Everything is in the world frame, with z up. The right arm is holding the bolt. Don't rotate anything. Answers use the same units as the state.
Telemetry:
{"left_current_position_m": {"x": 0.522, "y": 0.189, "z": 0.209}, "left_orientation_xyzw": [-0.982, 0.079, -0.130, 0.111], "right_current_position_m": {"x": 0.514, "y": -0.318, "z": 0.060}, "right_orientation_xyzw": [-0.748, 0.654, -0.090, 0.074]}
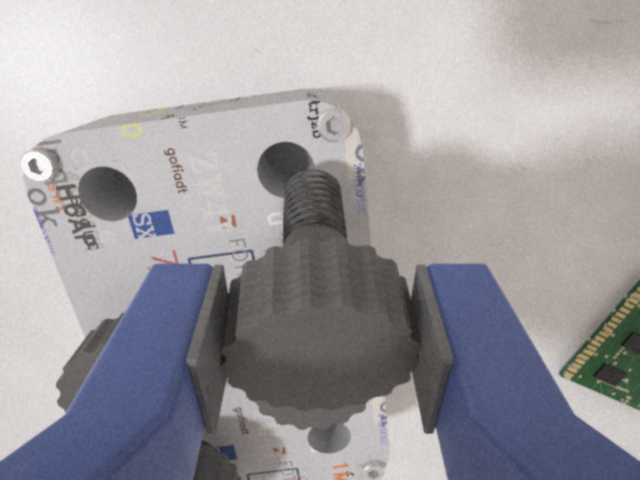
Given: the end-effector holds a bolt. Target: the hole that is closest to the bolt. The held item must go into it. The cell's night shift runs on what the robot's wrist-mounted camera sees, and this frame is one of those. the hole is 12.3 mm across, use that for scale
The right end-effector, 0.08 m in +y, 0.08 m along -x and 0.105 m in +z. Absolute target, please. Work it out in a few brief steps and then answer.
Now at {"x": 0.514, "y": -0.318, "z": 0.060}
Move by {"x": -0.080, "y": 0.080, "z": 0.105}
x: 0.514 - 0.080 = 0.434
y: -0.318 + 0.080 = -0.238
z: 0.060 + 0.105 = 0.165
So: {"x": 0.434, "y": -0.238, "z": 0.165}
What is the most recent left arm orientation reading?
[-0.982, 0.079, -0.130, 0.111]
